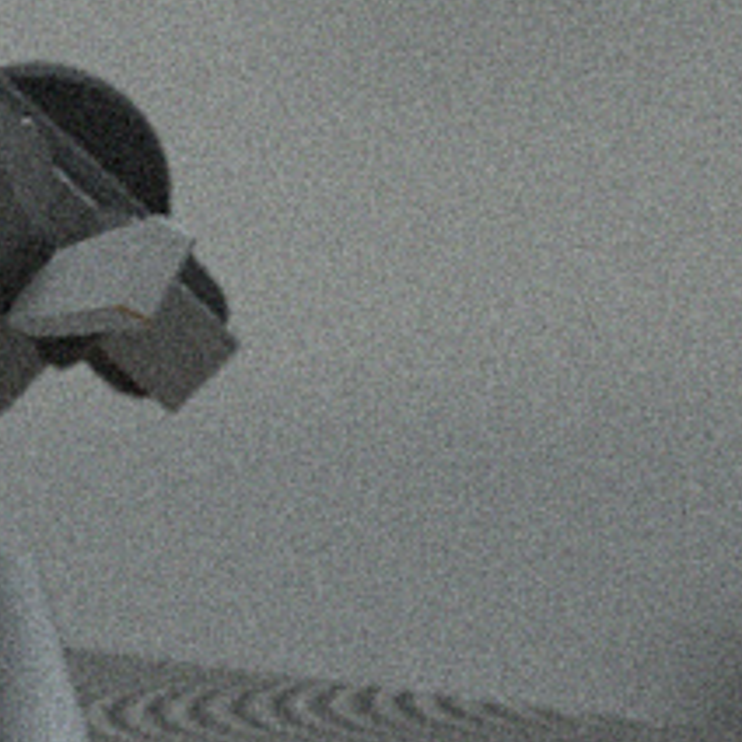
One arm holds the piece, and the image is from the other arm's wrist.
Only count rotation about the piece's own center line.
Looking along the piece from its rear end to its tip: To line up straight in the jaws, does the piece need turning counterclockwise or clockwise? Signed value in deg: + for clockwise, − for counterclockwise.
-15
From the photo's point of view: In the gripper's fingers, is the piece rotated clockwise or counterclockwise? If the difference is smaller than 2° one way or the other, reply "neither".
Counterclockwise
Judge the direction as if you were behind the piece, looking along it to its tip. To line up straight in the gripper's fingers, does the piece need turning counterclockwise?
Yes
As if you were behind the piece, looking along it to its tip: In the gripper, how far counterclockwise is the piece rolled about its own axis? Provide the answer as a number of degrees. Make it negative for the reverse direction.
-15
